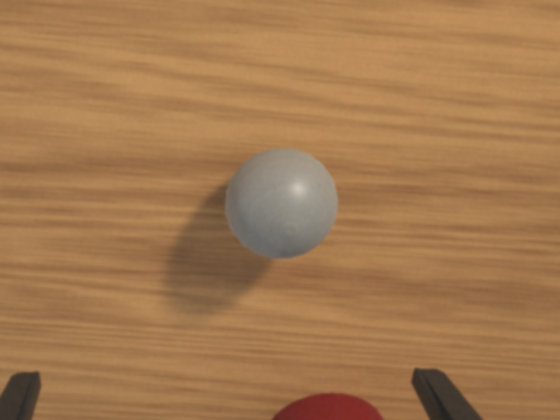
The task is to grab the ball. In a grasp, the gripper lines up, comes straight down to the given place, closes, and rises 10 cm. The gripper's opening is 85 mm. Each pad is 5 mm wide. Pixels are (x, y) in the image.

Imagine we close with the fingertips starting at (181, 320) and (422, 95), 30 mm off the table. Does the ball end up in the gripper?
No.
